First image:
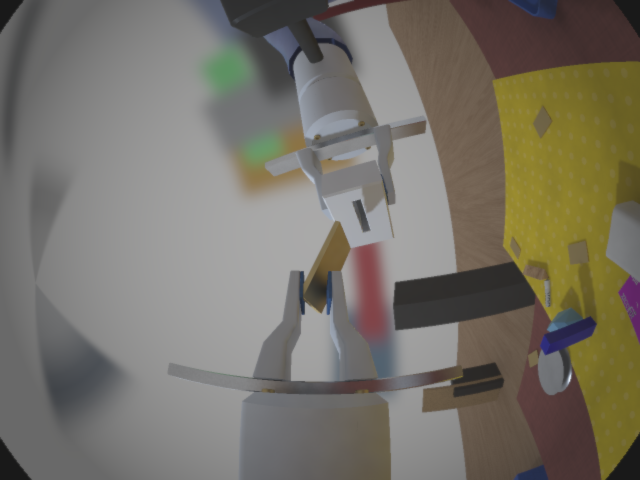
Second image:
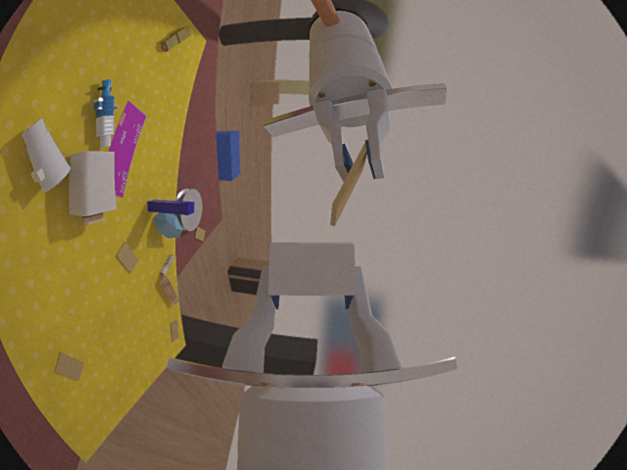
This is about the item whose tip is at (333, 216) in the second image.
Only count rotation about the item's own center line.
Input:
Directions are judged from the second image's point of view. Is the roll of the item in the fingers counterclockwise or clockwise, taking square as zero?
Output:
Clockwise
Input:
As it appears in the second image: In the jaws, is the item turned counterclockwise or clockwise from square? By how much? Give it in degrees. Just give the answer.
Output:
21° clockwise
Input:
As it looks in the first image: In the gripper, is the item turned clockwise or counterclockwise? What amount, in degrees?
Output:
21° counterclockwise
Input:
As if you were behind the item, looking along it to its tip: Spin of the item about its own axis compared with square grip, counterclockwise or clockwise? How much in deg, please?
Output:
21° counterclockwise
